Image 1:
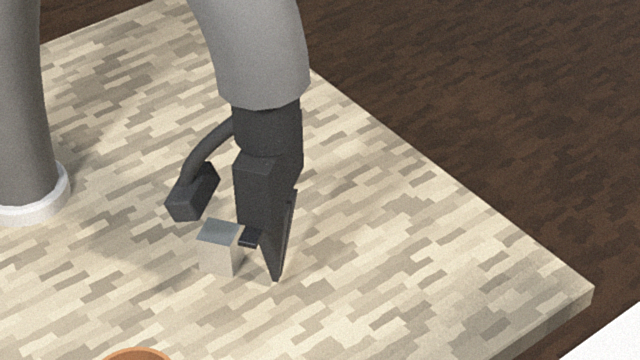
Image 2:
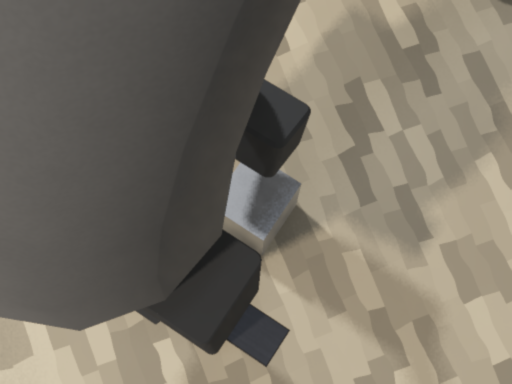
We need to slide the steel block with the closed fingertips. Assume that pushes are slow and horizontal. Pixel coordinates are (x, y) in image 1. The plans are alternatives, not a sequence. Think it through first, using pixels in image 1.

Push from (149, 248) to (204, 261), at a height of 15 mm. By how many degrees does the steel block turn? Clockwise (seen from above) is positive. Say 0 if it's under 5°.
Center of mass: (220, 247)
Looking along the push, its line passes 15 mm right of the center of mass.
Pushing on the right turns it counterclockwise.
Answer: -14

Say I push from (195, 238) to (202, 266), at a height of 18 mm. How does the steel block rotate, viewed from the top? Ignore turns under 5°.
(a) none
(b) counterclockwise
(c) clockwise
Center of mass: (220, 247)
Looking along the push, its line passes 20 mm right of the center of mass.
Pushing on the right turns it counterclockwise.
Answer: b
